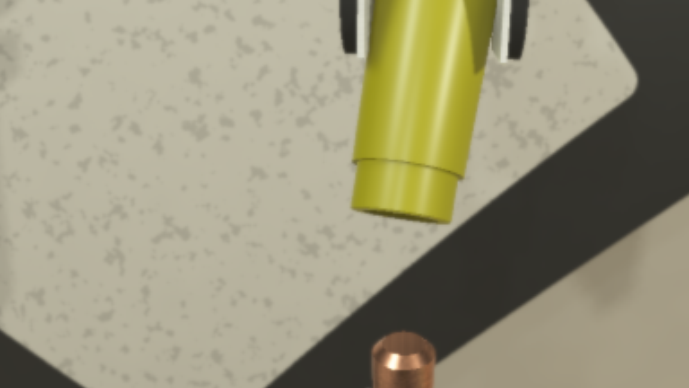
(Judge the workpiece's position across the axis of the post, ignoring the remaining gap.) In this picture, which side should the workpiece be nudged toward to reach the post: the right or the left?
It should be nudged toward the right.

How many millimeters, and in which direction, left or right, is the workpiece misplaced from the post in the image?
1.0 mm, left

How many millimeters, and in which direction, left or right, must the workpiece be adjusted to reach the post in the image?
1.0 mm, right

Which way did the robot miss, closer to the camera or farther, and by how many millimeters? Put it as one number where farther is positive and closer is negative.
-1.5 mm

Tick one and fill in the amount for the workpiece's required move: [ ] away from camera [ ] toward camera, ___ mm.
Away from camera, 1.5 mm

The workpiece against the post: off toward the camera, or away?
toward the camera

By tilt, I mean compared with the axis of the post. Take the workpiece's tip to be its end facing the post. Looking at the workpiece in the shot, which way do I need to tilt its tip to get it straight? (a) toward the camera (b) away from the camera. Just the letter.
b

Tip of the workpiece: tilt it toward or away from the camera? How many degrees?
Away, 27°

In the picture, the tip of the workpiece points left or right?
left

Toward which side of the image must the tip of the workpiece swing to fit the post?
Right
